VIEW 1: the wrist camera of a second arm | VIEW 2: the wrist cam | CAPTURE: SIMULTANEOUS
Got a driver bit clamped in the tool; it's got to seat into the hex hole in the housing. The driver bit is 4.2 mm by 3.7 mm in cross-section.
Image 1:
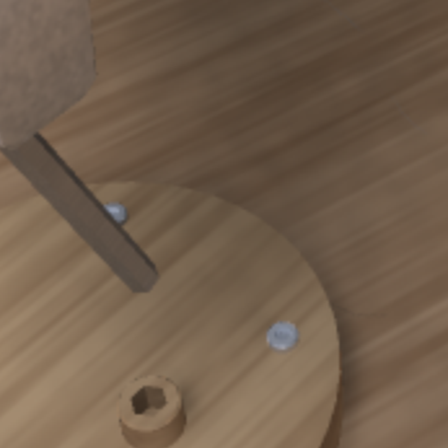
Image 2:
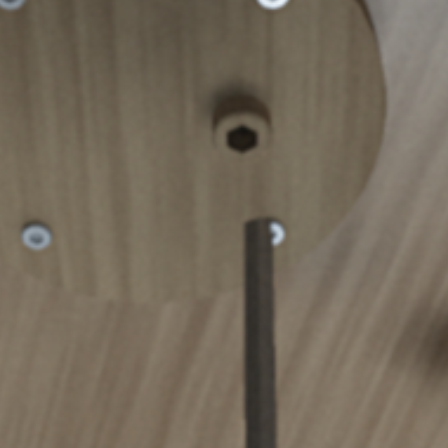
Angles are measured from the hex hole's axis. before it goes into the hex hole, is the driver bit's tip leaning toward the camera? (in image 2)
yes
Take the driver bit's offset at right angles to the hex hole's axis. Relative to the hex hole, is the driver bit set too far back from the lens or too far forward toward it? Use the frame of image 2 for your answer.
Too far forward toward the lens, 2.2 mm.
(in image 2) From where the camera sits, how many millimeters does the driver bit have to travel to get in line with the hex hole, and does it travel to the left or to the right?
1.6 mm, to the left
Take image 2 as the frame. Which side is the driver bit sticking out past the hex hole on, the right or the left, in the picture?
right
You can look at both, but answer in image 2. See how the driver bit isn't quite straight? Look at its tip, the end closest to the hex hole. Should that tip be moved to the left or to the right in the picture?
Left
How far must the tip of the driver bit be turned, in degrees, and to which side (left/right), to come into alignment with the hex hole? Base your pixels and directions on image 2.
1.7 degrees, left
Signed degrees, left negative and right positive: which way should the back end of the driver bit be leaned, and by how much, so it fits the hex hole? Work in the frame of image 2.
+1.7°
